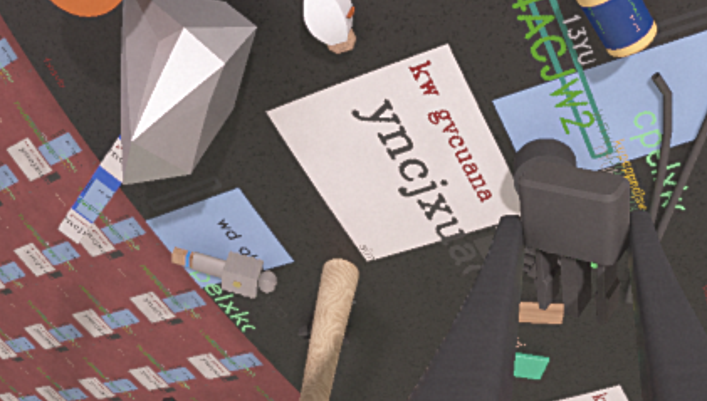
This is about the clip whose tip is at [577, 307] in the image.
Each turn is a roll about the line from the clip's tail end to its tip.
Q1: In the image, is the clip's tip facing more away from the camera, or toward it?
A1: away

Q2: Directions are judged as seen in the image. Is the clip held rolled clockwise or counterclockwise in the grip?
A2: clockwise

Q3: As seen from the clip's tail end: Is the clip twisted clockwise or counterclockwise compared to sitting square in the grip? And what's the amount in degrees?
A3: 24 degrees clockwise

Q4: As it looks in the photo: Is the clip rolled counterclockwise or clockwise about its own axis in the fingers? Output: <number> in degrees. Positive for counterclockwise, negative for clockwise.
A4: -24
